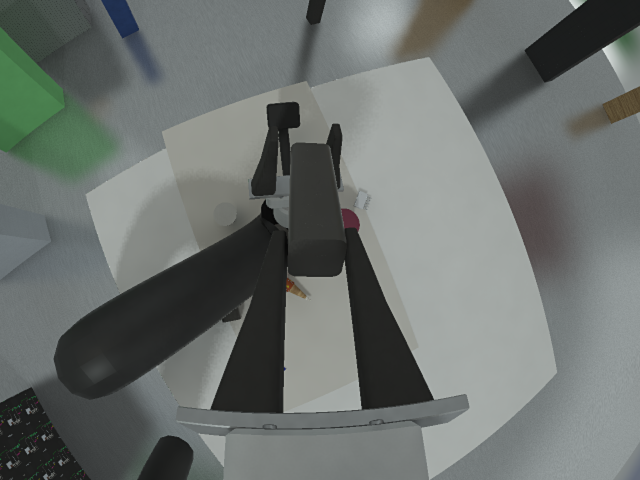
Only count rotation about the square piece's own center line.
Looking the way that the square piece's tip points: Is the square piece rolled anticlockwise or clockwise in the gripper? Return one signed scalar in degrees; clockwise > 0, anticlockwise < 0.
6.0
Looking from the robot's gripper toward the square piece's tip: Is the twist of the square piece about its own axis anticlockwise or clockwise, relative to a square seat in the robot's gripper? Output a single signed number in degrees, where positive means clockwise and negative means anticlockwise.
6.0
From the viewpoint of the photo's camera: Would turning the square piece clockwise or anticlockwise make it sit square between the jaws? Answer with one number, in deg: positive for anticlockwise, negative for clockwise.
6.0
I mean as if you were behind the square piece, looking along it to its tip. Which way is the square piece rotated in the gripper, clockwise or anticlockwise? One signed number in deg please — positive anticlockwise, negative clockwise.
-6.0
